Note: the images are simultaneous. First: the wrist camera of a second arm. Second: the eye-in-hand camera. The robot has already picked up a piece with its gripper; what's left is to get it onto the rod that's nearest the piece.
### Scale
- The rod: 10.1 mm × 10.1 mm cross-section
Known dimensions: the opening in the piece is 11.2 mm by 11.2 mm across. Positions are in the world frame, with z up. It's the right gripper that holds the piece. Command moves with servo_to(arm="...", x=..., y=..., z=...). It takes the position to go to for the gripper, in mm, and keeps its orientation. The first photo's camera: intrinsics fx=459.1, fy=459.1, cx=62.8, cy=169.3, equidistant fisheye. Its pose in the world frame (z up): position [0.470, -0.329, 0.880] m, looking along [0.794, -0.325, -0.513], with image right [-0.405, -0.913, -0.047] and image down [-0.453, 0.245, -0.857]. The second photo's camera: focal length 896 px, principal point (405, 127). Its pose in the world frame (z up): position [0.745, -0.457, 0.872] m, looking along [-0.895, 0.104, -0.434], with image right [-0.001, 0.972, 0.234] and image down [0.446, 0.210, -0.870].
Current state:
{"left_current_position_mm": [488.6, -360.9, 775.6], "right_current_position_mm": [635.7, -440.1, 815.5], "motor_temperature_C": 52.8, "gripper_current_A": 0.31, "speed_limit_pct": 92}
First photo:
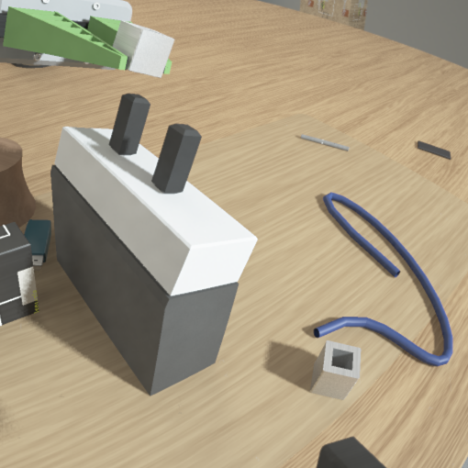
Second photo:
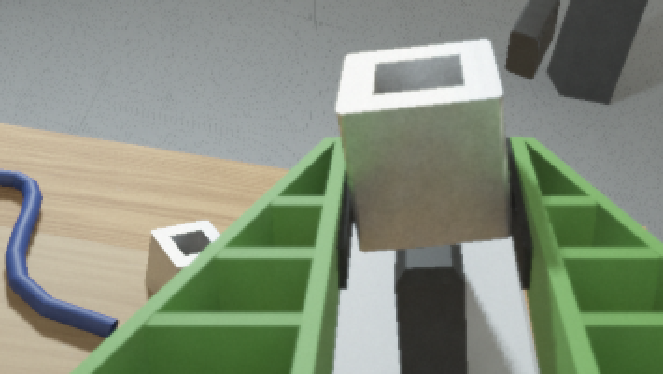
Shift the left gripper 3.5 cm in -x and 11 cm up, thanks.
servo_to(arm="left", x=453.6, y=-360.9, z=885.6)
